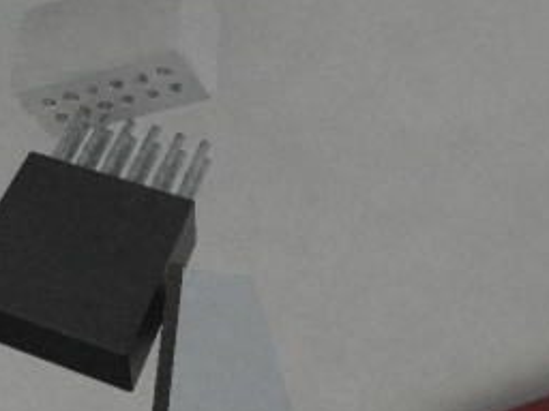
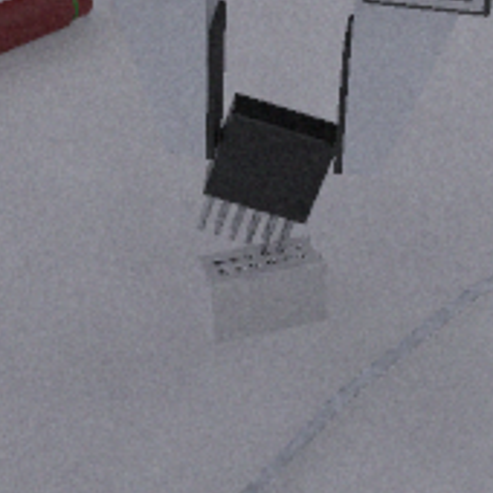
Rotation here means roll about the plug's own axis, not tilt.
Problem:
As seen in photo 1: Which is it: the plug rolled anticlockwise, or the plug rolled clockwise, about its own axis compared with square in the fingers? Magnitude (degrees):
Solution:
Anticlockwise, 4 deg
